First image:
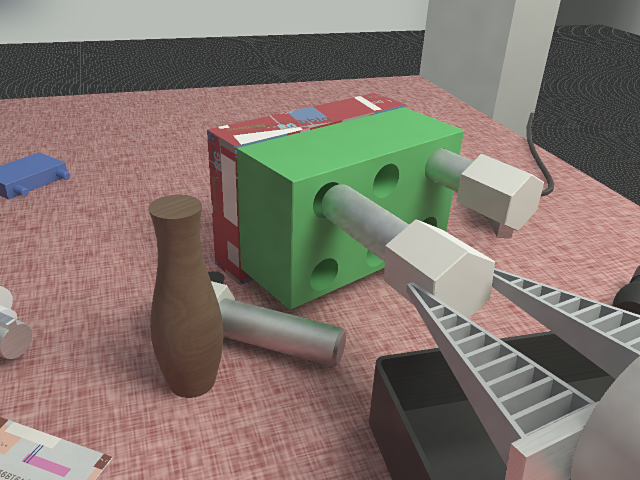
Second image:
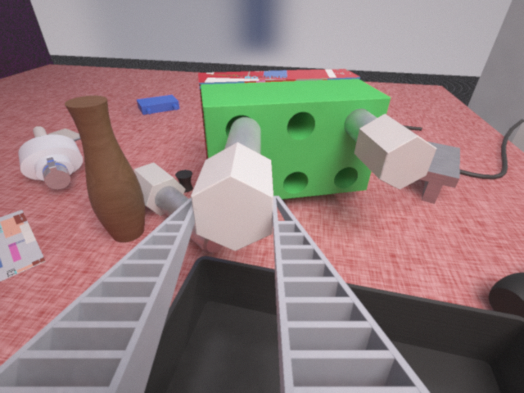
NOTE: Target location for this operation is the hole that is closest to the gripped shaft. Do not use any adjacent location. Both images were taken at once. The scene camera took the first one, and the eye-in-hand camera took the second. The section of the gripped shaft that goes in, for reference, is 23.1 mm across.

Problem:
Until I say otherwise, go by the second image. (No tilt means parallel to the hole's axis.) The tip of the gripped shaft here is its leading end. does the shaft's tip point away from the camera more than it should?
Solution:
yes
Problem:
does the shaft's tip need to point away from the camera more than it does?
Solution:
no
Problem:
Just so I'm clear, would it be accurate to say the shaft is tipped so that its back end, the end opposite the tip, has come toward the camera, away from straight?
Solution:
Yes
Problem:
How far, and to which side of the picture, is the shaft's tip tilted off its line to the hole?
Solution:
9° to the right
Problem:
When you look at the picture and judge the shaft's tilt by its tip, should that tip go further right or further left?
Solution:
The tip should go further left.
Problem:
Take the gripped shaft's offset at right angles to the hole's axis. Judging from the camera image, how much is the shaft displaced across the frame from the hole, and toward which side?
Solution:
3.1 mm toward the right
